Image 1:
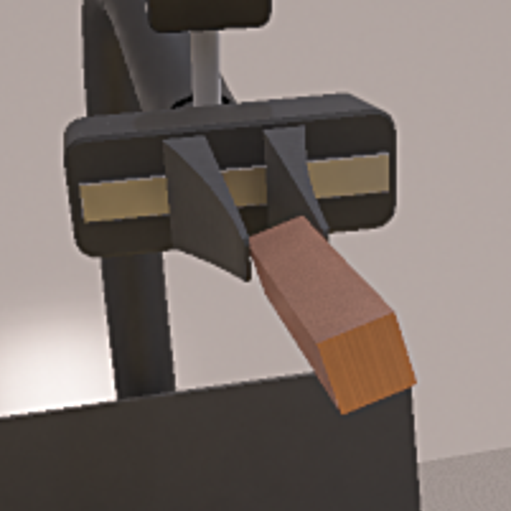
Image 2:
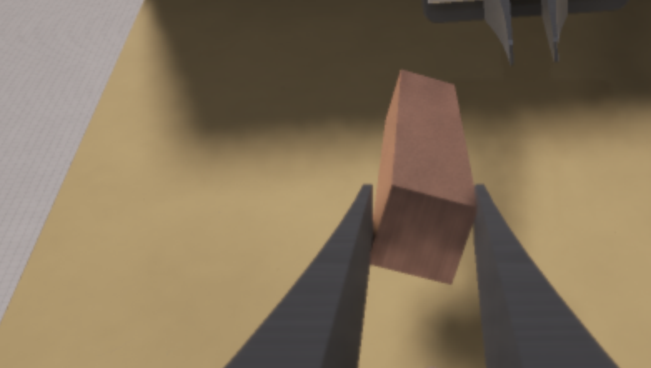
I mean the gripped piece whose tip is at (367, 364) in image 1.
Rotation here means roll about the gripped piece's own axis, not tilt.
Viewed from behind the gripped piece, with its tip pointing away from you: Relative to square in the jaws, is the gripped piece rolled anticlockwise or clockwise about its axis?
clockwise
